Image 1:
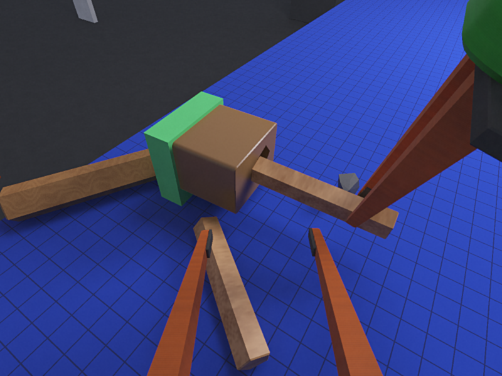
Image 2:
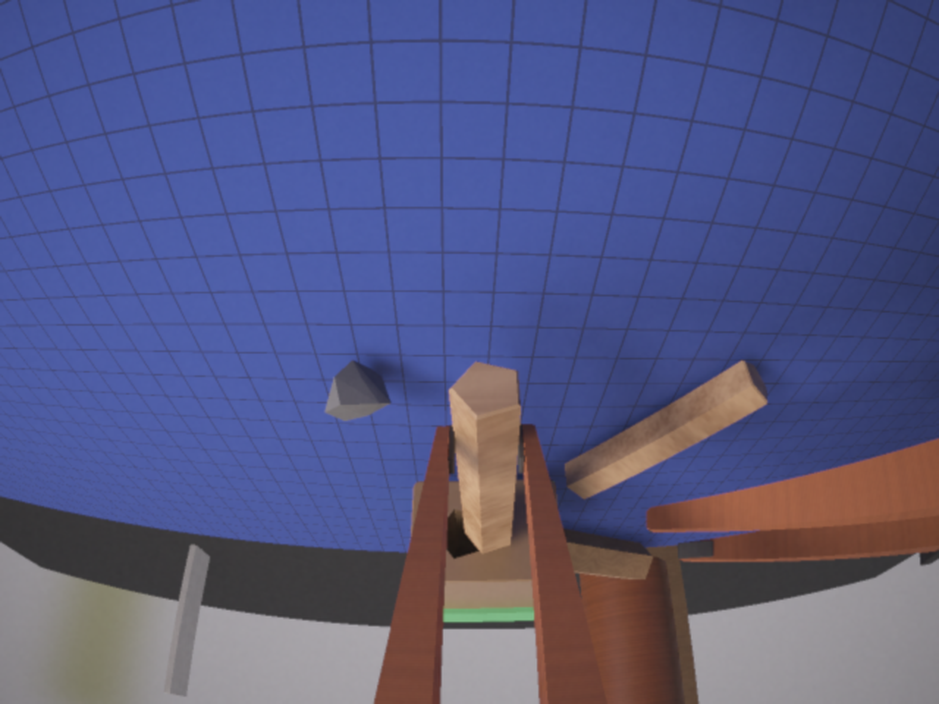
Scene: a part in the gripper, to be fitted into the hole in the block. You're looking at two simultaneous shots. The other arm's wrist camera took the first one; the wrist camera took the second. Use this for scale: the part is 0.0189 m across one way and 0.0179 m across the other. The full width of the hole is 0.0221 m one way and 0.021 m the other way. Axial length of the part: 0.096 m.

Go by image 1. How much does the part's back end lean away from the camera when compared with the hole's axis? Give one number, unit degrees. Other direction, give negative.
1
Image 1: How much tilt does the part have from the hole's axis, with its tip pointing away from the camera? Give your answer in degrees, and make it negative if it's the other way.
-1
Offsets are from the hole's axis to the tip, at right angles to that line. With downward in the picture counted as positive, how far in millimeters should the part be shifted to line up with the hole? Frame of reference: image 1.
-8 mm
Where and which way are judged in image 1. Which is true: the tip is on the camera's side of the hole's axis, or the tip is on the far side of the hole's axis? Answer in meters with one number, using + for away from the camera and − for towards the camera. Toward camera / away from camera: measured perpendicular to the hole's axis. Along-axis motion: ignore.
-0.008
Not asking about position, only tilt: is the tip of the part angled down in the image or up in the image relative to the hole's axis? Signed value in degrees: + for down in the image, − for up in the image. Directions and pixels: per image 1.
-1
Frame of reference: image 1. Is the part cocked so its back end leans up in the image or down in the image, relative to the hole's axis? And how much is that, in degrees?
down, 1 degree
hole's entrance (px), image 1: [262, 159]
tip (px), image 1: [256, 168]
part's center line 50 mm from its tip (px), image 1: [322, 195]
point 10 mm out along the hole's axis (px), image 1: [275, 164]
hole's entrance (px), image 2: [463, 533]
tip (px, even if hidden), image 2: [489, 532]
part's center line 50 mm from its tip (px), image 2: [489, 474]
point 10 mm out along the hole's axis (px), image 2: [461, 524]
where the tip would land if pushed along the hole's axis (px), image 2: [489, 532]
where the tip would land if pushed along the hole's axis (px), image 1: [255, 168]
